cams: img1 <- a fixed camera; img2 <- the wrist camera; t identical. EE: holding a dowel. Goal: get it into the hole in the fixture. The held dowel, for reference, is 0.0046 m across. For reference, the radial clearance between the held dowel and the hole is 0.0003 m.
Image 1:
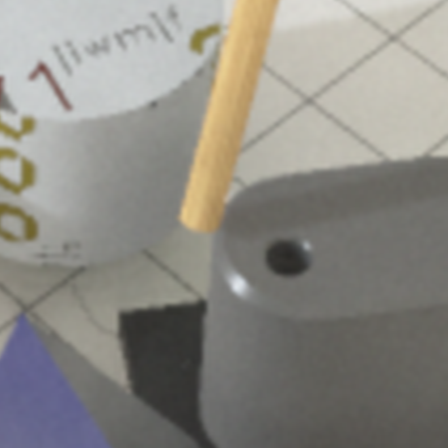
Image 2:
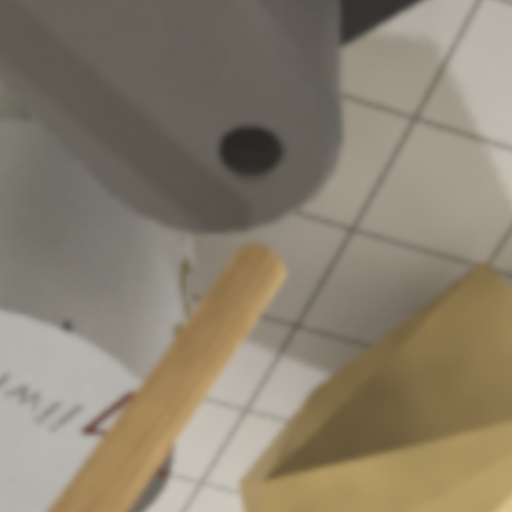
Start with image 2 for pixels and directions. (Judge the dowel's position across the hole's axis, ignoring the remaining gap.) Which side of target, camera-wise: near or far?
Far.
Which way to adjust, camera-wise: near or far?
Near.
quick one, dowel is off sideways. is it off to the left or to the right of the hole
to the right
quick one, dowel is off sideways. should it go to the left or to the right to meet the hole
to the left
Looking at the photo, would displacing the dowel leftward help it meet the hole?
Yes
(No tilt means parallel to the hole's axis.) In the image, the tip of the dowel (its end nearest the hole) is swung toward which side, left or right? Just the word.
right
